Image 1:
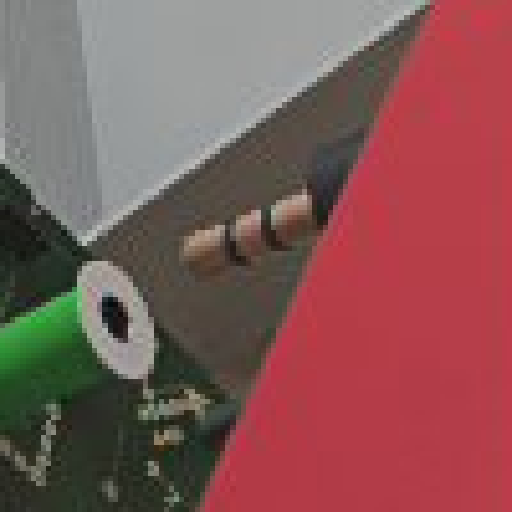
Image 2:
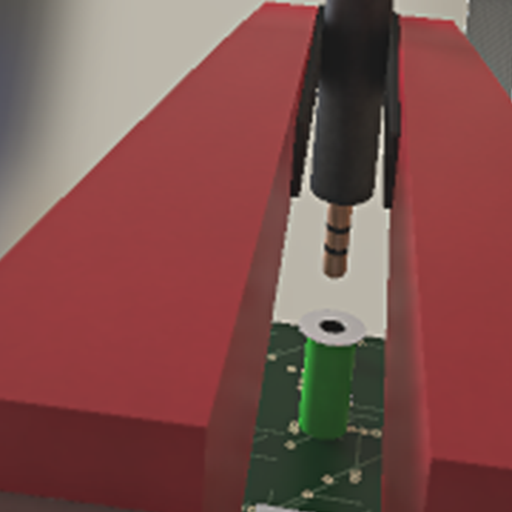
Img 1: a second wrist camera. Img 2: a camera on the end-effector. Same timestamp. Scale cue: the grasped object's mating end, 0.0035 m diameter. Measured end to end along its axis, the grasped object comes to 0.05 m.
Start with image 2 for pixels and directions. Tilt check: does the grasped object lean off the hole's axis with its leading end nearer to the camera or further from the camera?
Further

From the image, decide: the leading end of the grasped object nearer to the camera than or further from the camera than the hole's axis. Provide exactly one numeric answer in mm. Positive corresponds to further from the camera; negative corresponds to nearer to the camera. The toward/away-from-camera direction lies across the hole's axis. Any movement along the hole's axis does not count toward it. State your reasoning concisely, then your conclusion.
Image 2: leading end at (333, 273), hole at (332, 327)
Image 1: leading end at (192, 261), hole at (115, 318)
Let g be the gap along the axis, d the offset away from image 2's camera, and s the offset to the right in image 2
s ≈ -0.6 mm
In image 2 it looks 7.1 mm out along the axis: 0.88 g + 0.48 d = 7.1
In image 1 it looks -1.2 mm across the axis (down is positive): -0.59 d + 0.81 s = -1.2
Solving: g = 7.4 mm, d = 1.2 mm
Answer: 1.2
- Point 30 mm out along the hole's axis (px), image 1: (446, 146)
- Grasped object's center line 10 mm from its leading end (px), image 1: (298, 219)
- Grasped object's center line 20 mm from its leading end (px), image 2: (345, 149)
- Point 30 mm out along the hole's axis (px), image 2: (352, 125)
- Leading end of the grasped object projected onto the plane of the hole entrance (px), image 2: (329, 321)
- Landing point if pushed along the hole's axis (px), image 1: (113, 302)
